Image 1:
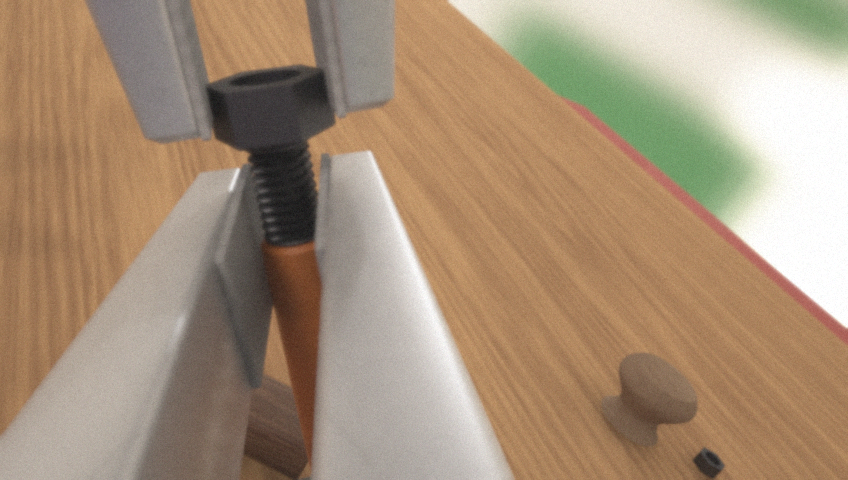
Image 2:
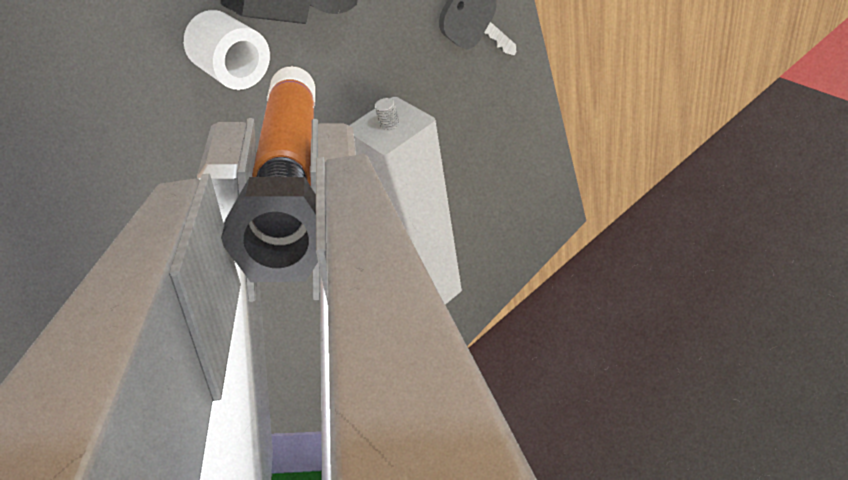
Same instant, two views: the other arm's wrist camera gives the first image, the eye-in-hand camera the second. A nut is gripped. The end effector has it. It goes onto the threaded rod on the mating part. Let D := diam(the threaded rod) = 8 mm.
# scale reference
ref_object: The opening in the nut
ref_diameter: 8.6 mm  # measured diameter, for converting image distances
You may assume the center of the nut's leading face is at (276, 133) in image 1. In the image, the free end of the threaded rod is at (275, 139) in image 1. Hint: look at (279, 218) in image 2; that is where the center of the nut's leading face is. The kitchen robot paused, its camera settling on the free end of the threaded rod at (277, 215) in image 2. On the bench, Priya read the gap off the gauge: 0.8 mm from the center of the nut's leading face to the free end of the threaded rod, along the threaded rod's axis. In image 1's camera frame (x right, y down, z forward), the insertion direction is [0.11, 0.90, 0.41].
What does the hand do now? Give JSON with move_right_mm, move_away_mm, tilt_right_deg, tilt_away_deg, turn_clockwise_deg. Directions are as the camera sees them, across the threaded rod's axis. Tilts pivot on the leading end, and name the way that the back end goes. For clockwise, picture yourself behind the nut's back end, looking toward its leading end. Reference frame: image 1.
{"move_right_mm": -0.2, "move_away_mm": 0.1, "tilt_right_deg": 0, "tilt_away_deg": 0, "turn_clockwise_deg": 0}
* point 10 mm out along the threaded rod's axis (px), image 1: (259, 57)
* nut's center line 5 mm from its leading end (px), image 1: (268, 92)
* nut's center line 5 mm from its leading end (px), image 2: (277, 234)
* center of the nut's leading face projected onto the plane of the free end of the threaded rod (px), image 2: (279, 215)
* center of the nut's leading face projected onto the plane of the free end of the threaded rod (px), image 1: (277, 139)

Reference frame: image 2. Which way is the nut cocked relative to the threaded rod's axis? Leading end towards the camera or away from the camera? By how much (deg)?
0°

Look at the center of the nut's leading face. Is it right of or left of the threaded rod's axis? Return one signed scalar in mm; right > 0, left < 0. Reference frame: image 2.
+0.2

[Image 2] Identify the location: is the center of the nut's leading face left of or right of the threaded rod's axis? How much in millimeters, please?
right, 0.2 mm
